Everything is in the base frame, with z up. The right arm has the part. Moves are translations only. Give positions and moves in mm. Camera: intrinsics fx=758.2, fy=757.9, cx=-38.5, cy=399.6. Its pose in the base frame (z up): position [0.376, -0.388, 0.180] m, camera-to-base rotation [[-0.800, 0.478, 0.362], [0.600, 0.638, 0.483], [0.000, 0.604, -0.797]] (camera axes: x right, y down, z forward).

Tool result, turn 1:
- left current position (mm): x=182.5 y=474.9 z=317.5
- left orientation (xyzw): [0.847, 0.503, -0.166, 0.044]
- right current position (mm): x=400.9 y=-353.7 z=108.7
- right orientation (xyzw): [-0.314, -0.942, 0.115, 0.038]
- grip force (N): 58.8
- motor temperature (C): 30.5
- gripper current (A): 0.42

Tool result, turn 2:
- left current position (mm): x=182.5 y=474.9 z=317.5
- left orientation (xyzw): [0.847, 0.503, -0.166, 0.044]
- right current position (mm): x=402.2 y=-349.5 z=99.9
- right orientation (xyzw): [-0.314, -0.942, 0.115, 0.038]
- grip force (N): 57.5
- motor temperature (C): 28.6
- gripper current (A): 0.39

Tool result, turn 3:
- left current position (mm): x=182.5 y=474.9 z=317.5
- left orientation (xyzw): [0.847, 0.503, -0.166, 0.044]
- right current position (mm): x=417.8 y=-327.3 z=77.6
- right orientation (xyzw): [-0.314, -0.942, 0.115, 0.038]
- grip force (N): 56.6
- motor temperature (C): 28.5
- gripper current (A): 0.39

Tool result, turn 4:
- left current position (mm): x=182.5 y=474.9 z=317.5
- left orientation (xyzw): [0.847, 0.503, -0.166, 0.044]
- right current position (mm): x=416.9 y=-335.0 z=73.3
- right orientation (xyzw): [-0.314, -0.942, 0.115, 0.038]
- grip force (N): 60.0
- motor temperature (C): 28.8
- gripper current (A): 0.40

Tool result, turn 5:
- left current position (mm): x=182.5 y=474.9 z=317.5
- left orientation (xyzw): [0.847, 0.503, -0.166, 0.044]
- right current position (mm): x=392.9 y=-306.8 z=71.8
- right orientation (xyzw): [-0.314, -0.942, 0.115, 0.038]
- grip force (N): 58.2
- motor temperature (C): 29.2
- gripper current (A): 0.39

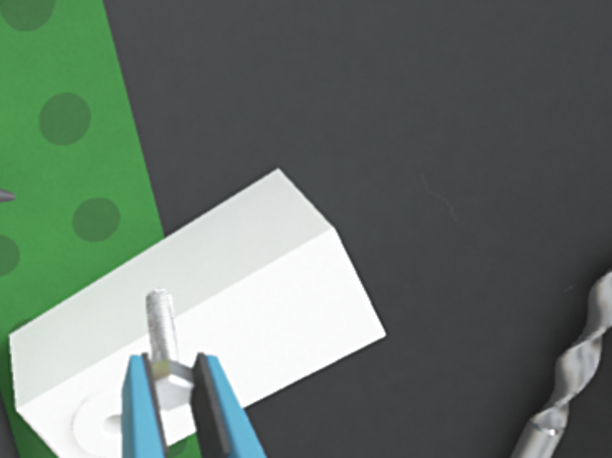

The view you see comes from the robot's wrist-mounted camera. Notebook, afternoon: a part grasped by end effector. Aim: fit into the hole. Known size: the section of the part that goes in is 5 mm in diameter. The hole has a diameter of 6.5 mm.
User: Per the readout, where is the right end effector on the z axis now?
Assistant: 71.8

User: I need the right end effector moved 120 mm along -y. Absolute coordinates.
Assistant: x=392.9 y=-426.8 z=71.8
